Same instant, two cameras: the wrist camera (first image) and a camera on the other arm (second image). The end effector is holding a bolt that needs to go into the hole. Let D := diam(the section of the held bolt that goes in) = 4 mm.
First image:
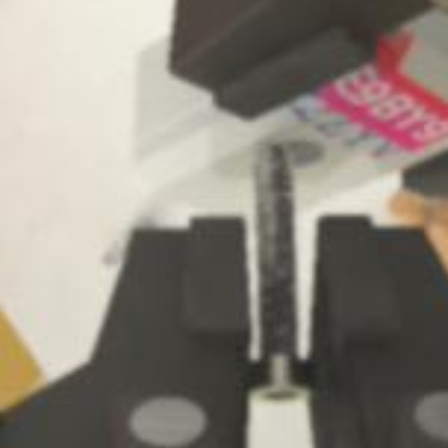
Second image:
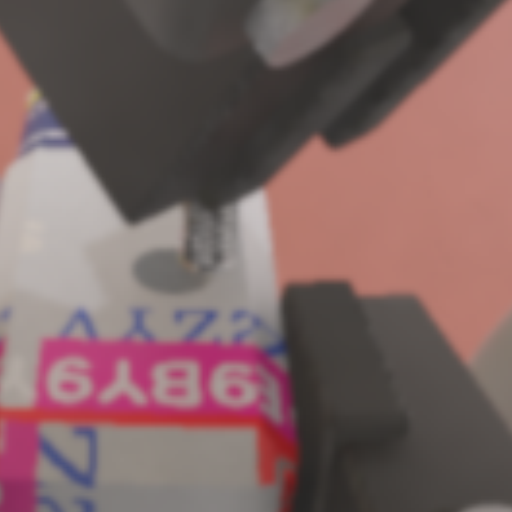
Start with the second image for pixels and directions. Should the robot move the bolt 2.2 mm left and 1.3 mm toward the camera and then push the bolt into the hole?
Yes. It's already straight, so go ahead.
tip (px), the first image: [273, 152]
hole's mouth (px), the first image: [297, 153]
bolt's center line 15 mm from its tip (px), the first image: [277, 297]
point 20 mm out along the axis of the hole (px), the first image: [307, 348]
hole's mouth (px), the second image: [172, 270]
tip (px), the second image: [206, 259]
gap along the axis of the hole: 0.2 mm
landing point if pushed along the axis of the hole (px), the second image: [206, 261]
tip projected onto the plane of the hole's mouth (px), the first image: [273, 150]
